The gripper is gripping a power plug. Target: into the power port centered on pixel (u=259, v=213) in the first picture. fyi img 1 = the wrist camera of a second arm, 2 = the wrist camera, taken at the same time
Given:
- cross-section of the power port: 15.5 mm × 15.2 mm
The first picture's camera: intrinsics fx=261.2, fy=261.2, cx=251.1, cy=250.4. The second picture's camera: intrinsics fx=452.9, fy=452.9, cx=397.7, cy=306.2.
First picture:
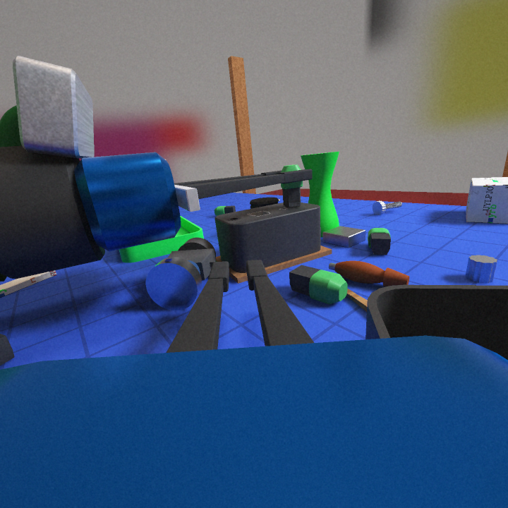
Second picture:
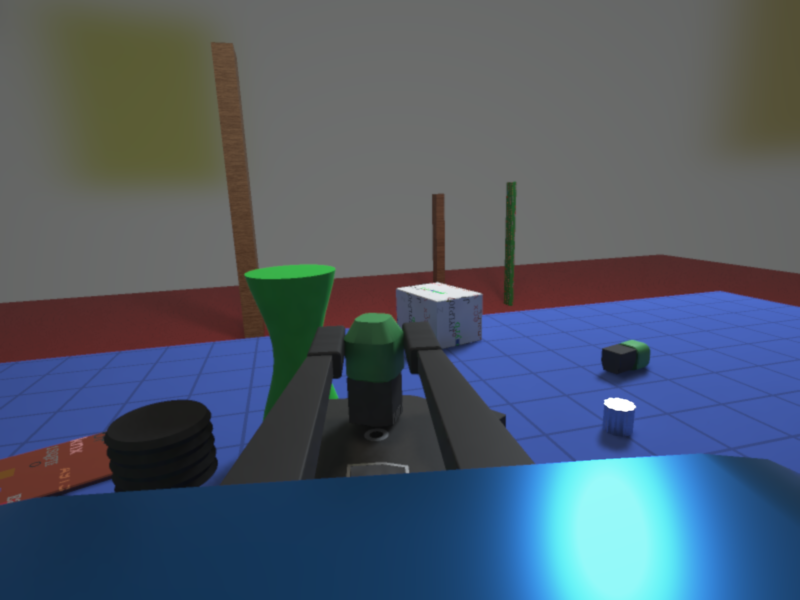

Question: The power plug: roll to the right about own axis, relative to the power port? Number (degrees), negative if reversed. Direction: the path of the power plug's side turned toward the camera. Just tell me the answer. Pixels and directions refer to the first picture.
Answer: -23

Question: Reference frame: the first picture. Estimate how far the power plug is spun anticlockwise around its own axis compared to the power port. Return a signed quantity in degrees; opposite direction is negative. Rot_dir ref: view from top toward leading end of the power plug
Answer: -23

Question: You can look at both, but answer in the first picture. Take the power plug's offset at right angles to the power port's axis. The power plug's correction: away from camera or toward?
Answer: Toward the camera.
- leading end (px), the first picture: [292, 205]
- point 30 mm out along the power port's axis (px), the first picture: [256, 178]
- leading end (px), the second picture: [377, 416]
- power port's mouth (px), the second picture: [378, 480]
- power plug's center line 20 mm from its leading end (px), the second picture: [375, 361]
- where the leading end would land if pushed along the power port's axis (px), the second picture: [378, 420]
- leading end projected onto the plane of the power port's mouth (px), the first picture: [292, 207]
